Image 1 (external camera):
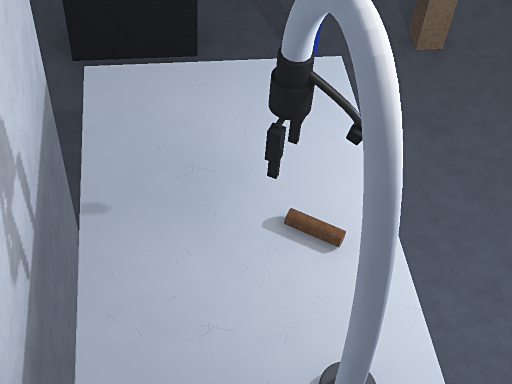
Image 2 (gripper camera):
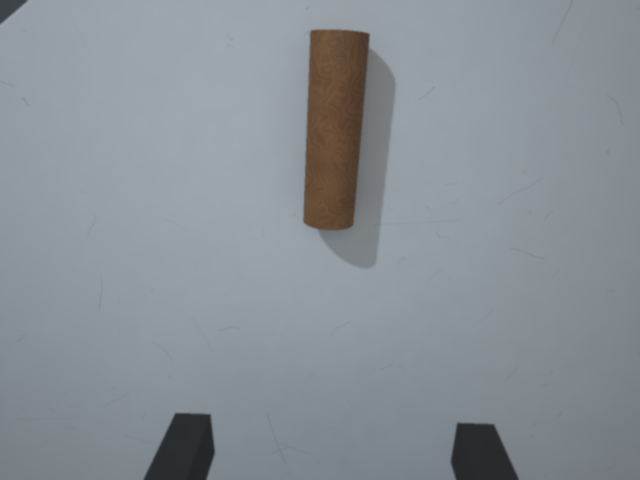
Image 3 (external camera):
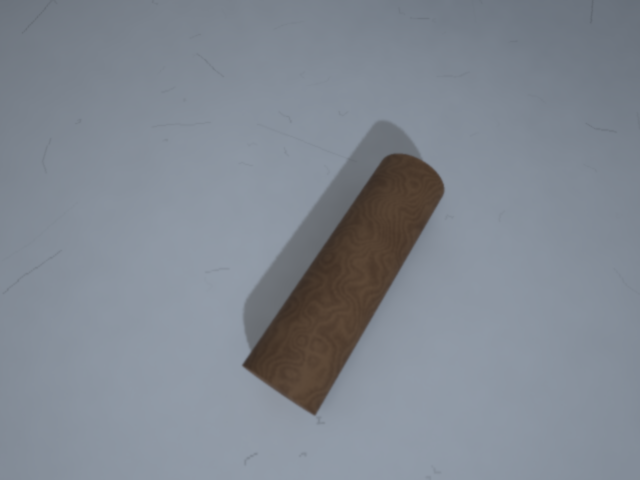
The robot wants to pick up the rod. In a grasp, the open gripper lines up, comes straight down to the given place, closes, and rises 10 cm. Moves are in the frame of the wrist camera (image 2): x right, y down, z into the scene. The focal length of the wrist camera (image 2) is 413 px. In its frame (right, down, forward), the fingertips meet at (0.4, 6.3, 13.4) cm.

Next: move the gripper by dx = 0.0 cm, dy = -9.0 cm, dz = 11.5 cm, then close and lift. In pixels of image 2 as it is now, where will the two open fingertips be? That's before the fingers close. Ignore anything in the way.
(263, 193) and (391, 195)

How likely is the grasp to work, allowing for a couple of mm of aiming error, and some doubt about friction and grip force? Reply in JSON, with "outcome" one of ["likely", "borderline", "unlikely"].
{"outcome": "borderline"}
